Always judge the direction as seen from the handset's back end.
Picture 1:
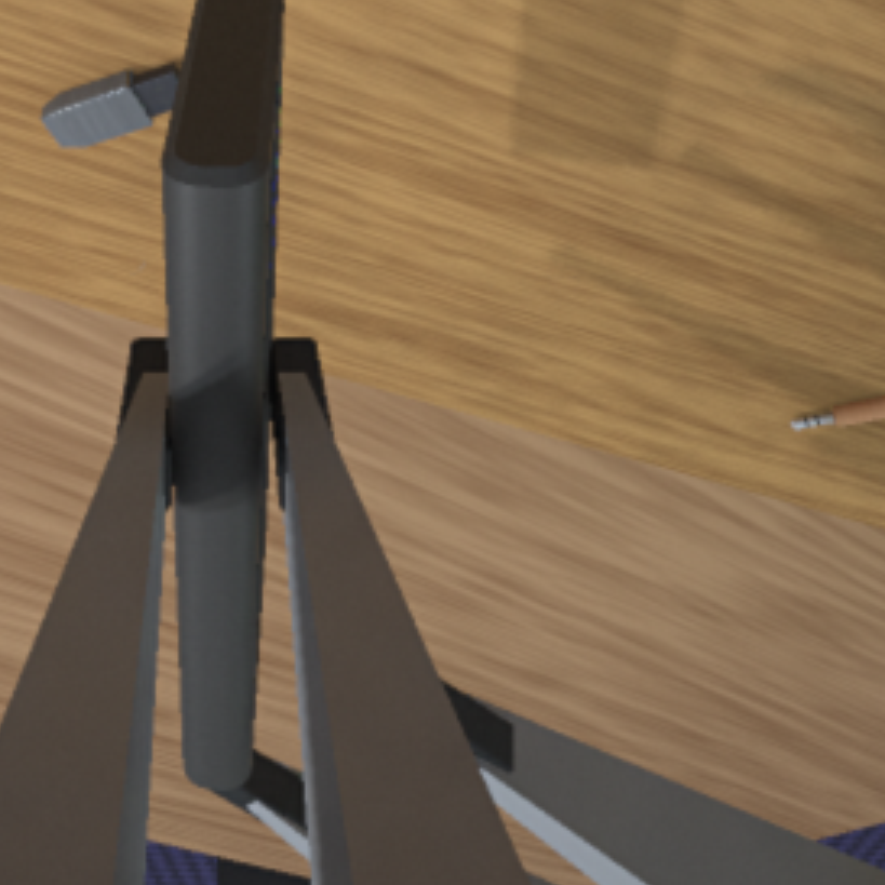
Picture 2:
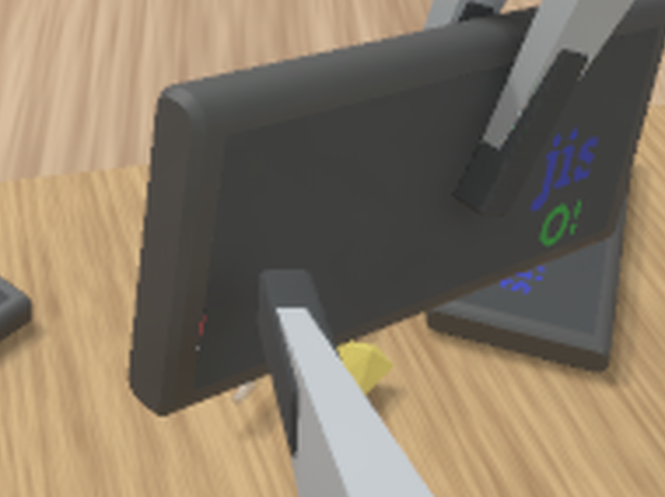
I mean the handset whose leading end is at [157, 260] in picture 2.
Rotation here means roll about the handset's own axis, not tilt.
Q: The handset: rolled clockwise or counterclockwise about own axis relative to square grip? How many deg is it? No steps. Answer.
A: Clockwise, 5 degrees
